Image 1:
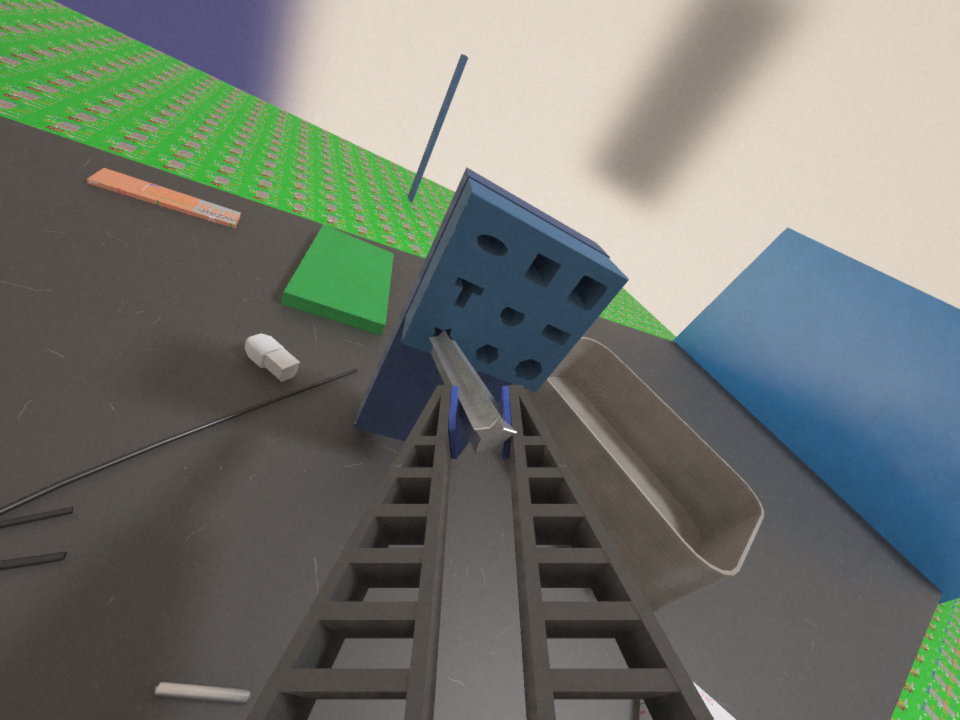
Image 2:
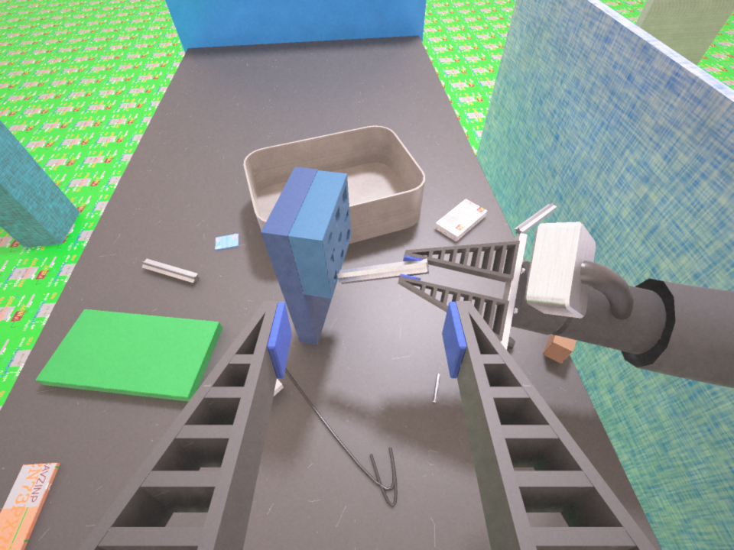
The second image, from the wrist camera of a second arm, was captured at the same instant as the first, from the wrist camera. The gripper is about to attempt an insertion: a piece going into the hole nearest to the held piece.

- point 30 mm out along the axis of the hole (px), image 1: (440, 375)

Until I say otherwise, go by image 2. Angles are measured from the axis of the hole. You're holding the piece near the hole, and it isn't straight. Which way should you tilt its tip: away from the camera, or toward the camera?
toward
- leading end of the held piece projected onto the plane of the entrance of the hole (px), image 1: (441, 338)
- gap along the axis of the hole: 4 mm
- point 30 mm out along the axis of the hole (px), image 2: (367, 281)
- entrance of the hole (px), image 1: (442, 336)
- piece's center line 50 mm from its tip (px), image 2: (391, 271)

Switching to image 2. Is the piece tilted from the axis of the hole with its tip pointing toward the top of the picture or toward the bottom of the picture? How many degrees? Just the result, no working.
down, 14°

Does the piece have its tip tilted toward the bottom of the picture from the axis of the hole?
yes
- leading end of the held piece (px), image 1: (441, 343)
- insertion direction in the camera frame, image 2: [-0.98, -0.14, 0.13]
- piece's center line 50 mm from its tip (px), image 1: (465, 387)
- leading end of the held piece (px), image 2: (339, 277)

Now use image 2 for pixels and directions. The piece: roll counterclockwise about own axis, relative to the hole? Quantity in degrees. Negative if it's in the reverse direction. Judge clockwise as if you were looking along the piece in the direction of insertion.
+28
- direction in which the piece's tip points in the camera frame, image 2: [-0.93, 0.12, 0.34]

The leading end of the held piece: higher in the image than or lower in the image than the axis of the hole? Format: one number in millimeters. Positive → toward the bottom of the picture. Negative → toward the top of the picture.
+1

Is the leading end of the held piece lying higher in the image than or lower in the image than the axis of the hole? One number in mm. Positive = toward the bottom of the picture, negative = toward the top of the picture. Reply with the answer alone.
+1
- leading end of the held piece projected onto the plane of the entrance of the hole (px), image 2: (335, 276)
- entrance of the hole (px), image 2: (335, 276)

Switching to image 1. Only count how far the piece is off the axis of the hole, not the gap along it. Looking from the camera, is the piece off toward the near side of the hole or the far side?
Far side

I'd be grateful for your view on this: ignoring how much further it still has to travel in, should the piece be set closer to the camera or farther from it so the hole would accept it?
closer
